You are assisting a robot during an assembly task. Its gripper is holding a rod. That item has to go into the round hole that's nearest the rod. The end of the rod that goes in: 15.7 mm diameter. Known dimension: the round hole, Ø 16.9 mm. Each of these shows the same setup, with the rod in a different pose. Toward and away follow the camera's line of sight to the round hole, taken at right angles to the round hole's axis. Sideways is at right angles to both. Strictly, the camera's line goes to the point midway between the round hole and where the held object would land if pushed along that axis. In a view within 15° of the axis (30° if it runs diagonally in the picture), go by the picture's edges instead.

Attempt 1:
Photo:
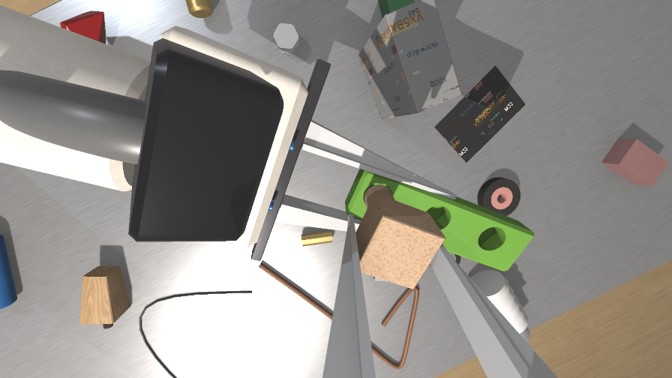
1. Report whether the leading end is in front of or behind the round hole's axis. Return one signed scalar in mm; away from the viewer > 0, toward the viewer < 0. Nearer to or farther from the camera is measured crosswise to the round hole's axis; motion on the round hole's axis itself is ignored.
0
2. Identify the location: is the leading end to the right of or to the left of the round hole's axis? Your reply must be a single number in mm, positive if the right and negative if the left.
0
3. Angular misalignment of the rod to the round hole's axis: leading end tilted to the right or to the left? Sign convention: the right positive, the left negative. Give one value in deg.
0
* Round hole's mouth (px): (377, 196)

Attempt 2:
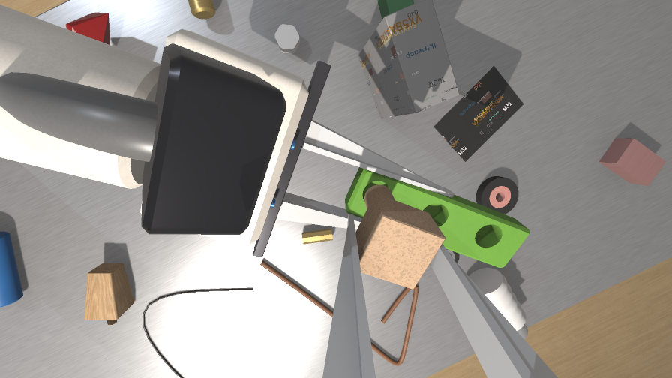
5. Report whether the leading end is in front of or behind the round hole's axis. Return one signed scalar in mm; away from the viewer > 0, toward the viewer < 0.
0
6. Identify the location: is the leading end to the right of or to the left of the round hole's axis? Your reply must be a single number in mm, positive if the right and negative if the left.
0
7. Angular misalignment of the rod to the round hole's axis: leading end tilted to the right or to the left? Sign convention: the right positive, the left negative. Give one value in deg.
0
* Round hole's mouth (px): (376, 194)

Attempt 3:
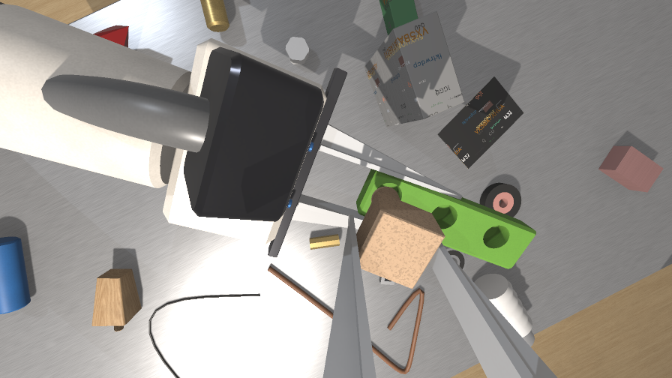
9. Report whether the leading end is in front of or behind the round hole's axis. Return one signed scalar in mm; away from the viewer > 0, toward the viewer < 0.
-4
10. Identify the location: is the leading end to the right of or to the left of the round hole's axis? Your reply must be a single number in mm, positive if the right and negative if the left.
-3
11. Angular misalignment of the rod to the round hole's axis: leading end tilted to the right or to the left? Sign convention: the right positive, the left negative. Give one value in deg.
4
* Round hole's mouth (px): (388, 195)

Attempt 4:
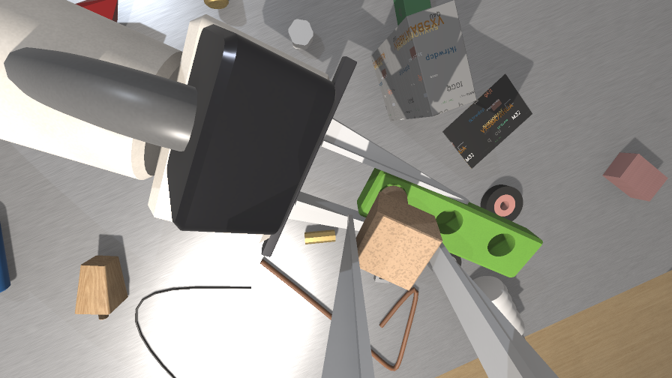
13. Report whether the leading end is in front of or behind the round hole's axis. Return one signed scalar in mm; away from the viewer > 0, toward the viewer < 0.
0
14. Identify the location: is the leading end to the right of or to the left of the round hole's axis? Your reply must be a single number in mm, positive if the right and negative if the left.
0
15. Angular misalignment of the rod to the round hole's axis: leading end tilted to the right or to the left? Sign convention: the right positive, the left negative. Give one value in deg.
9
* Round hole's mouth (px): (392, 197)

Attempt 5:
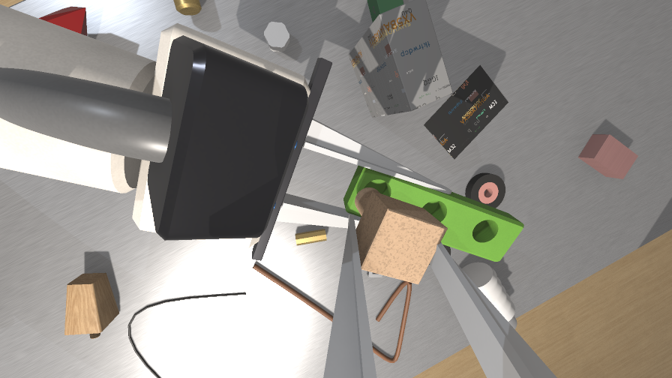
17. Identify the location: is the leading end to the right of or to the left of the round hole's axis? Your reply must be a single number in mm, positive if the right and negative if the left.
-6
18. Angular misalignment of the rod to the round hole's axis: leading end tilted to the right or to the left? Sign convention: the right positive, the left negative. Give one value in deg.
-6
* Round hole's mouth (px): (377, 193)

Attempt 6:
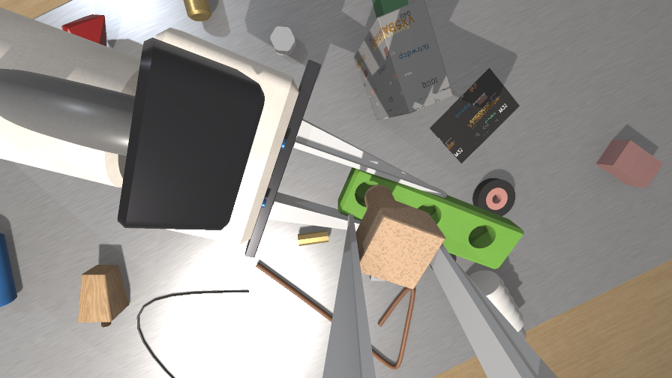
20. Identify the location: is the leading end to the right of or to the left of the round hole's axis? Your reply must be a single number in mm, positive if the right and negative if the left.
4
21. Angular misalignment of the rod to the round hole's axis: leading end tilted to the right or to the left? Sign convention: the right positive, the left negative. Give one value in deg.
0
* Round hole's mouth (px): (369, 194)

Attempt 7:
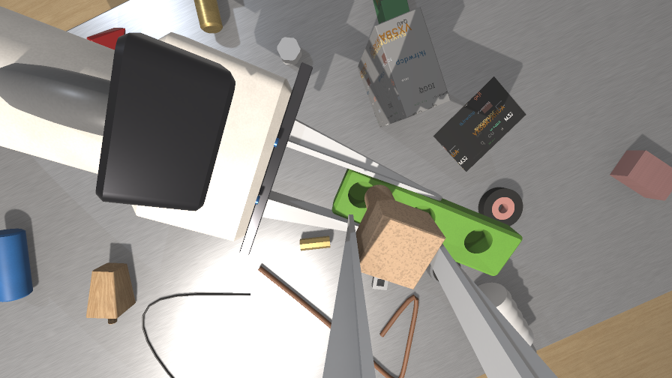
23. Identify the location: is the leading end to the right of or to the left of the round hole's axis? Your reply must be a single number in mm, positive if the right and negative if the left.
9
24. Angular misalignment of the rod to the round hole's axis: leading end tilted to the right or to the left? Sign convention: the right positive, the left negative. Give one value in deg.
-3
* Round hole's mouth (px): (362, 195)

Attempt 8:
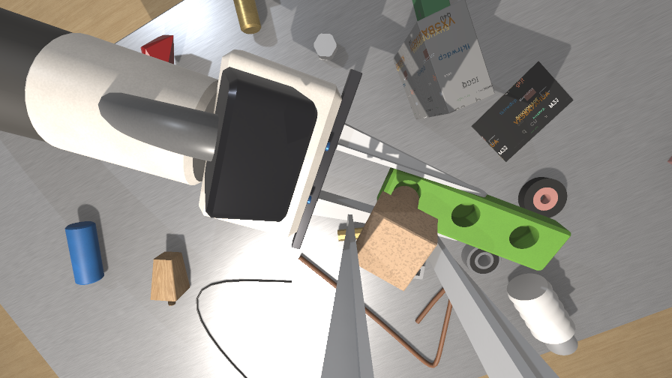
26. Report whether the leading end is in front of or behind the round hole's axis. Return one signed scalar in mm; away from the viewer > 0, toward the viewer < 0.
-3
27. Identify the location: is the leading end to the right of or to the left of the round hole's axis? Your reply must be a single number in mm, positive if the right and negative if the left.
-2
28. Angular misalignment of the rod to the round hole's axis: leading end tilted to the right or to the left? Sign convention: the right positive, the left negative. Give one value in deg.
11
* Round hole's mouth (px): (407, 193)
